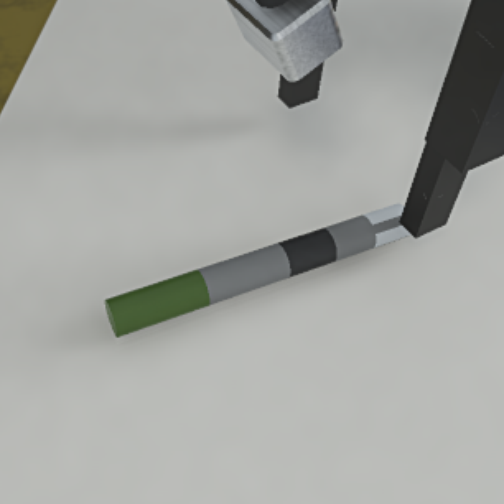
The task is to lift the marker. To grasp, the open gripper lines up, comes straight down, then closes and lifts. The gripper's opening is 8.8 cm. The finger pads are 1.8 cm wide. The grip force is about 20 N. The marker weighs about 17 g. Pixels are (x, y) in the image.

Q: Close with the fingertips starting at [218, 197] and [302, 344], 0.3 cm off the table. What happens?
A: It's held firmly, and lifts cleanly.
